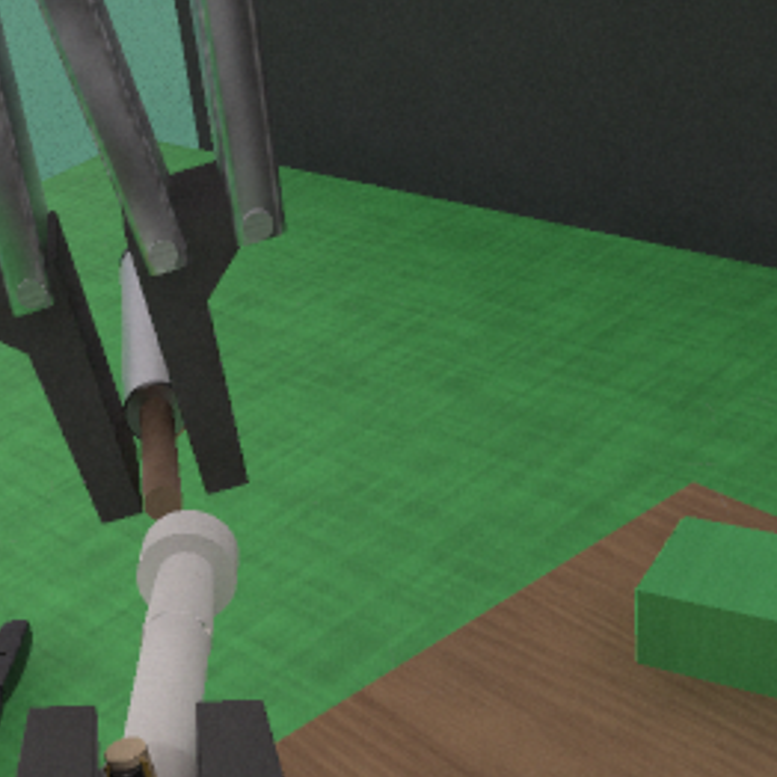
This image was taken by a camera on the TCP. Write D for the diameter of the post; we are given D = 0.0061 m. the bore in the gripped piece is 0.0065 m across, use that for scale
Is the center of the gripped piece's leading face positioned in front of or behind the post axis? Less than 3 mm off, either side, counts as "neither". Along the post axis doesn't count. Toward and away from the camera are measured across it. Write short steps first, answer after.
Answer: Leading end at [190, 553], post at [163, 504]
Gap along the axis ≈ 15.5 mm
Pushed straight on, it lands at [185, 509]
Its miss has a component of 7.4 px away from the viewer
Scale that way ≈ 5.9 px/mm
Offset = 7.4 / 5.9 = 1.3 mm
Final answer: neither
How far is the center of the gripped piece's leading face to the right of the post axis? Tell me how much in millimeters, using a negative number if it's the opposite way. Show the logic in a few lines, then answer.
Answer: Leading end at [190, 553], post at [163, 504]
Gap along the axis ≈ 15.5 mm
Pushed straight on, it lands at [185, 509]
Its miss has a component of 22.2 px to the right
Scale that way ≈ 6.48 px/mm
Offset = 22.2 / 6.48 = 3.4 mm
Final answer: +3.4
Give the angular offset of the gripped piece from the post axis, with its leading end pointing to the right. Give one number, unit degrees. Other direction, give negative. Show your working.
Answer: Leading end at [190, 553]
50 mm back along its center line: [160, 741]
If it were straight, that would be at [210, 743]
The difference has a component of 49.4 px to the left
At about 8.65 px/mm, that's 49.4 / 8.65 = 5.7 mm
Its tail end leans asin(5.7 / 50) = 7° that way, so its leading end points to the right
Final answer: +7
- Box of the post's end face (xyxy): [143, 486, 182, 521]
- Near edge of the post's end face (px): [161, 486]
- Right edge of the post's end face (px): [182, 502]
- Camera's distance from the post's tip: 23.7 cm
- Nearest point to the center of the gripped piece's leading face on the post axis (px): [166, 547]
